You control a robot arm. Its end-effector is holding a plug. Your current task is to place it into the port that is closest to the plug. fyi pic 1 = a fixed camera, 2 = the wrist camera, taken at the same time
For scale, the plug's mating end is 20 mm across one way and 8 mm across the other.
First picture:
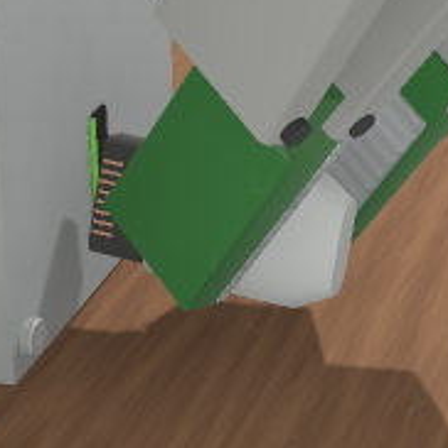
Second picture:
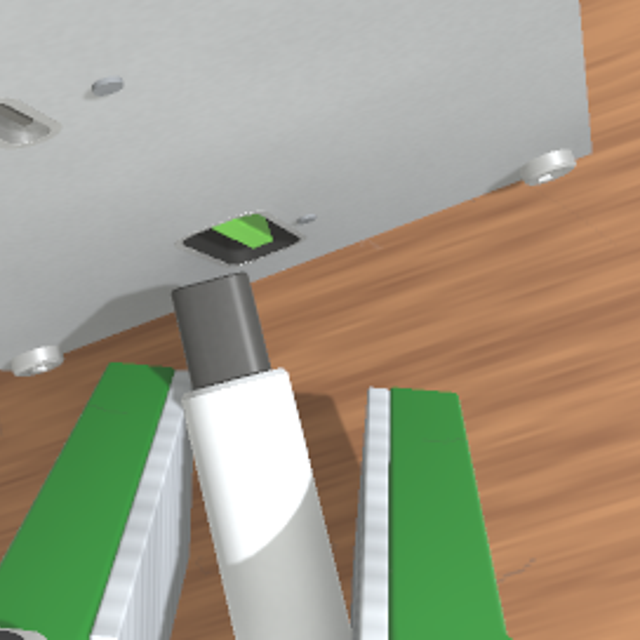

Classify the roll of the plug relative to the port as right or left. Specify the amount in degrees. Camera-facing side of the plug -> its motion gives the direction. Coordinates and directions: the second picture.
Right, 14.0°

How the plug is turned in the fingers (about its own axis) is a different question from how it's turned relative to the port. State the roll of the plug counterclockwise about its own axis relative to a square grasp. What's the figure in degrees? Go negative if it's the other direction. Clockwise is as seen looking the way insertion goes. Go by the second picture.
-3.1

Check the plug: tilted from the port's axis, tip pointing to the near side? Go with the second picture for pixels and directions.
Yes

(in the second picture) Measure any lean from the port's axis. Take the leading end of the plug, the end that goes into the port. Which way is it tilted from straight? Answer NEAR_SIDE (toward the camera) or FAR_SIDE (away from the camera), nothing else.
NEAR_SIDE

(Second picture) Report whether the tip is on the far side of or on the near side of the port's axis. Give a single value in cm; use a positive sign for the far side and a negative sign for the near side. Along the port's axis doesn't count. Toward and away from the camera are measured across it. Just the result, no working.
0.36

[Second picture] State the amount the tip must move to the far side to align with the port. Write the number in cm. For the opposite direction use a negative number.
-0.36

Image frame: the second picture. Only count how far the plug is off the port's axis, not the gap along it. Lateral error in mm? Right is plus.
-4.6 mm

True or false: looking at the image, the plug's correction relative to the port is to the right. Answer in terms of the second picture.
True
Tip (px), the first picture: [105, 191]
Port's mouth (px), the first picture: [99, 164]
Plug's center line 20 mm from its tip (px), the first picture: [217, 217]
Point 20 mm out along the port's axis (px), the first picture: [213, 175]
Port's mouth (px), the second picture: [244, 241]
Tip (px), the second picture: [212, 287]
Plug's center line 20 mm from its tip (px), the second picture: [258, 478]
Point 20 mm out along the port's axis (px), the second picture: [303, 429]
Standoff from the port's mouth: 0.29 cm
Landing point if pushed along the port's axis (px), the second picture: [205, 261]
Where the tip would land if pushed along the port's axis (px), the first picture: [88, 189]

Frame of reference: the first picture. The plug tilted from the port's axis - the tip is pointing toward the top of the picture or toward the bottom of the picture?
Up

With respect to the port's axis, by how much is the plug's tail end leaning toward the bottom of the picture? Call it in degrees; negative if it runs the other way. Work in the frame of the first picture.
7.1
